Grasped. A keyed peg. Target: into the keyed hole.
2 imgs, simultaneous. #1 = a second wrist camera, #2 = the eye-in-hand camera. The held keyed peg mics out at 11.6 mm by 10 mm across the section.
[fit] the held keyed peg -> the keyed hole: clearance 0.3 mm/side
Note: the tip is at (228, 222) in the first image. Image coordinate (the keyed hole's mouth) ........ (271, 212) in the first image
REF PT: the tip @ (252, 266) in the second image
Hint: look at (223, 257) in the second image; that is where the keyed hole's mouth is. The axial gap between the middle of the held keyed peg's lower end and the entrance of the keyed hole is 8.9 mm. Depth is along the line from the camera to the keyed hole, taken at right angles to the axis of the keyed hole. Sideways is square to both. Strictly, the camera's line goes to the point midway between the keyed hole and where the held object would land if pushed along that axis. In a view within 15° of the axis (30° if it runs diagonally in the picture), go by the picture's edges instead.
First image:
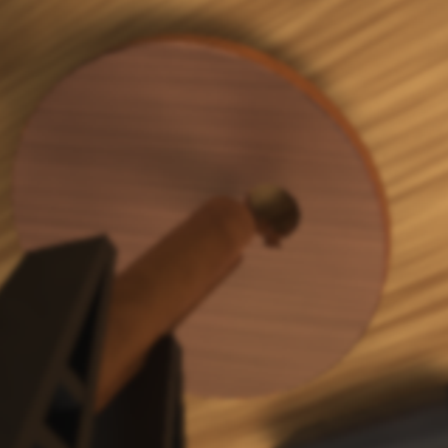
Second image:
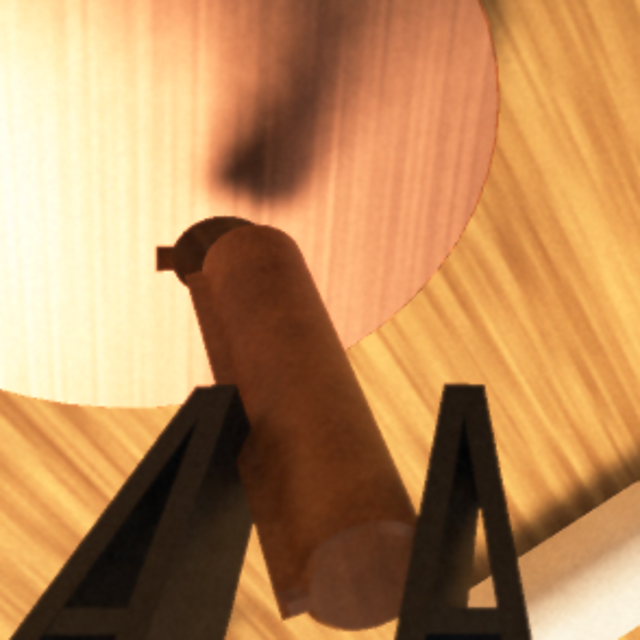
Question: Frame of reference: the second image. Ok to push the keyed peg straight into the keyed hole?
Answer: Not yet. Tilt the keyed peg's back end 4° left and 7° away from the camera, pivoting on its tip. Twist it 15° clockwise, as seen from its back end. Shift the keyed peg 0.3 cm left and 0.4 cm away from the camera. Then guide it straight in.
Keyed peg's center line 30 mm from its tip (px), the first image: (133, 308)
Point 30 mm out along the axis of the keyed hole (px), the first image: (215, 302)
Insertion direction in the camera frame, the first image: [0.21, -0.43, 0.88]
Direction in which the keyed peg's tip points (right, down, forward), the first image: [0.33, -0.38, 0.86]
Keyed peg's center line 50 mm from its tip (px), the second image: (364, 566)
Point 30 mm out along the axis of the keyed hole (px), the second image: (256, 435)
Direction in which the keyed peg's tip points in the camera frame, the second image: [-0.41, -0.46, 0.78]
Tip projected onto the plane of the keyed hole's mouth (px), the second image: (243, 220)
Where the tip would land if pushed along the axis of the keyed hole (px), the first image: (244, 200)
